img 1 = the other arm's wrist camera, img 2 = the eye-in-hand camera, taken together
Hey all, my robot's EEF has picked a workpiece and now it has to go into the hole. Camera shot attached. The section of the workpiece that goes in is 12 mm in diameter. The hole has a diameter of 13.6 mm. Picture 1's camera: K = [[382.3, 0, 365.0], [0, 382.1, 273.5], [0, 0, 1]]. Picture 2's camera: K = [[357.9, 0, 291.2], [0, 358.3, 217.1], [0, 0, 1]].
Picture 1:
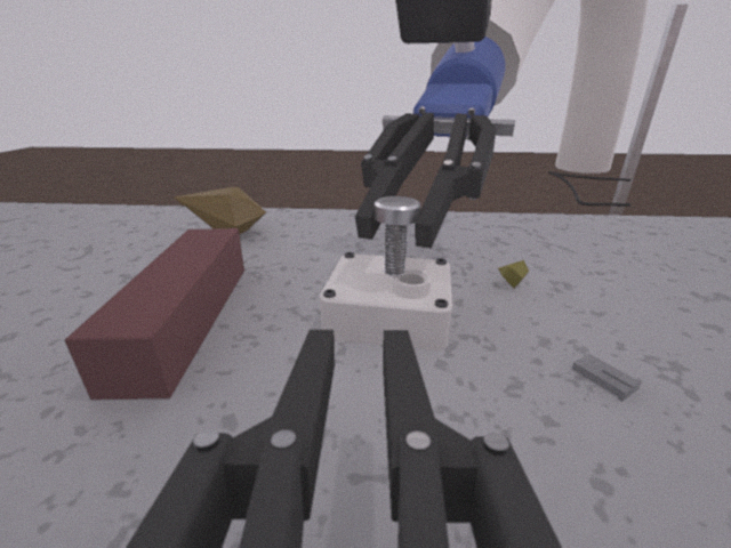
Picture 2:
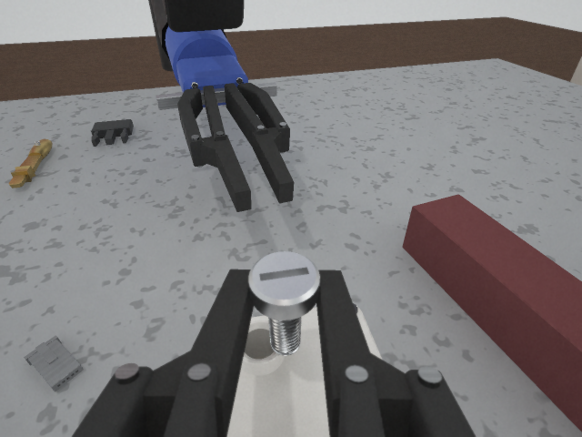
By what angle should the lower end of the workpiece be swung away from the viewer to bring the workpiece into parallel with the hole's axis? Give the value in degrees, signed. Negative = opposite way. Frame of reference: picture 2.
-2

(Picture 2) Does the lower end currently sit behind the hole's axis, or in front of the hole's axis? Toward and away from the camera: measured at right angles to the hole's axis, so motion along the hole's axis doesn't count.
in front

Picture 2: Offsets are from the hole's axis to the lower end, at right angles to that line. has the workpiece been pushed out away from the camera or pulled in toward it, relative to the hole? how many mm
pulled in toward the camera, 1.9 mm
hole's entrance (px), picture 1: (412, 276)
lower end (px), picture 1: (394, 272)
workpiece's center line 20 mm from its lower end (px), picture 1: (396, 237)
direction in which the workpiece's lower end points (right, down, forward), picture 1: [-0.01, 0.90, 0.43]
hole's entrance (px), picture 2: (259, 340)
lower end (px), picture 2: (285, 342)
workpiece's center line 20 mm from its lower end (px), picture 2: (284, 310)
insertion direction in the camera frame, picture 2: [0.00, 0.80, 0.60]
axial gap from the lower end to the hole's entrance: 0.03 cm
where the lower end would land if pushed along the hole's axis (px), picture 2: (285, 342)
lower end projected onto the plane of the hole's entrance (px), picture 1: (394, 273)
